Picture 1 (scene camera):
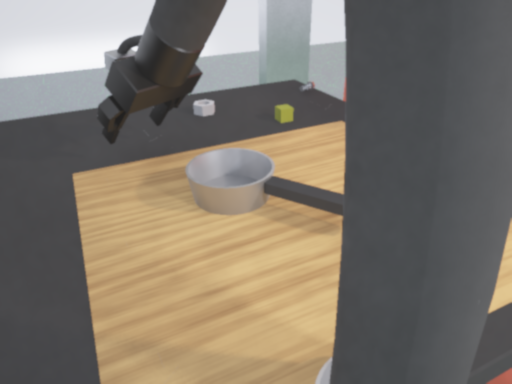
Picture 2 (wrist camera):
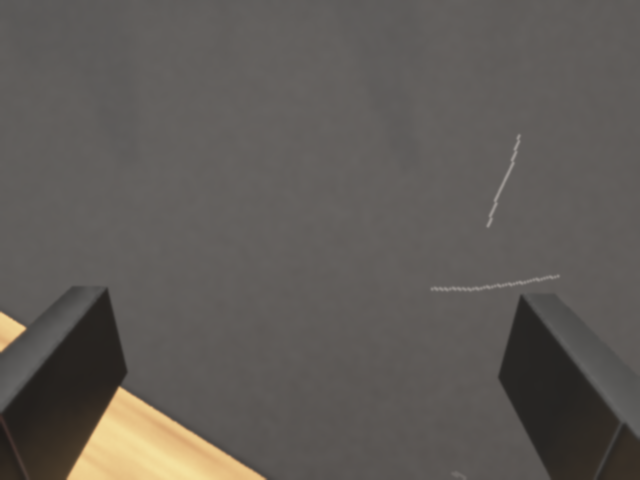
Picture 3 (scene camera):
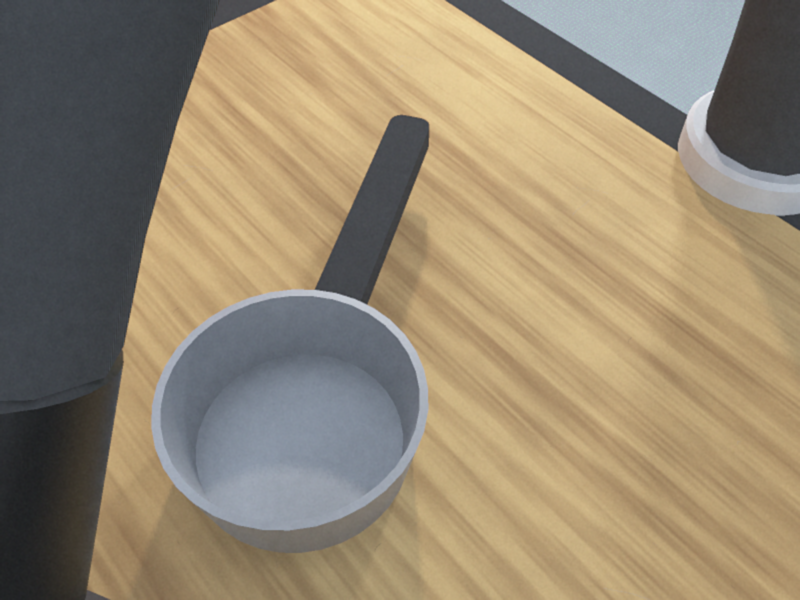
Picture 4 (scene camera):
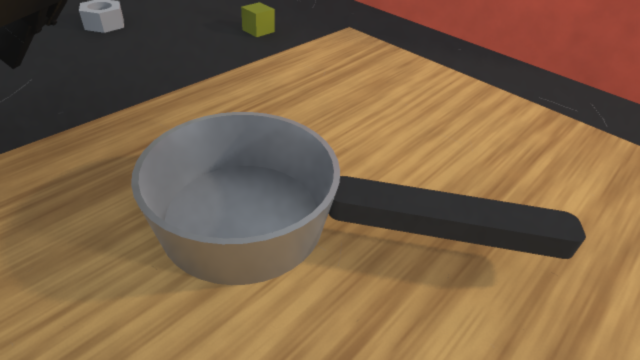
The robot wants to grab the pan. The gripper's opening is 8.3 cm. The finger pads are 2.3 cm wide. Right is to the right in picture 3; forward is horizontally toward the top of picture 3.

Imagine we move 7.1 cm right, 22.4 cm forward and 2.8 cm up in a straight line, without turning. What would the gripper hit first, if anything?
Nothing
